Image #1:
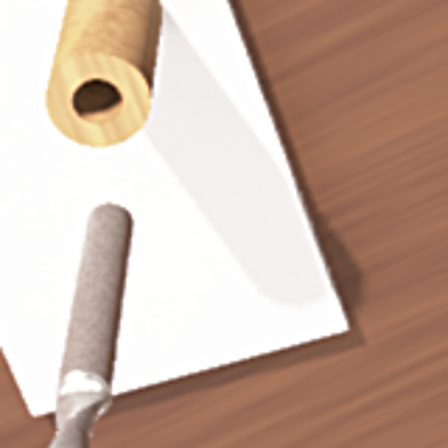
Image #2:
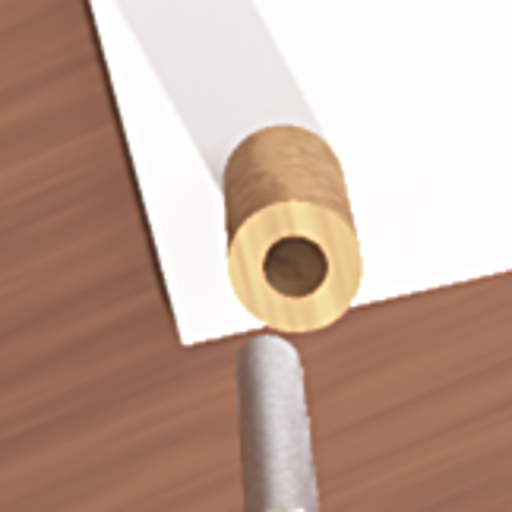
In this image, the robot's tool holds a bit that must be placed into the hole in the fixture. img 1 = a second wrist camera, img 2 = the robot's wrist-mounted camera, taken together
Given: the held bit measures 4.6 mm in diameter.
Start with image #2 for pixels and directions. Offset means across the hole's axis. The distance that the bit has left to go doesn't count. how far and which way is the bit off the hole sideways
3 mm left
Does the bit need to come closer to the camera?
No.
